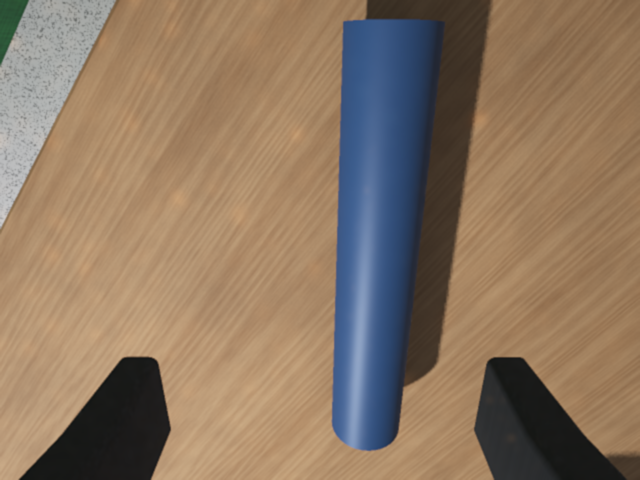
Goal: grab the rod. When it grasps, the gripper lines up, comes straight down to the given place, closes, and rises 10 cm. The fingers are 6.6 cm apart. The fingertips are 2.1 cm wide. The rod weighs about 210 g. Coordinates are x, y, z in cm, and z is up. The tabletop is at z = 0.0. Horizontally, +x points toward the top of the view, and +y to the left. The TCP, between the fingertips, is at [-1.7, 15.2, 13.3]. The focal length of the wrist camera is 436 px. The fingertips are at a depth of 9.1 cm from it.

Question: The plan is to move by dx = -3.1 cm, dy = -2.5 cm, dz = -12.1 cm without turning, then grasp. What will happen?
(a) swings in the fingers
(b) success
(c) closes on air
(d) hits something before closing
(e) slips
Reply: b
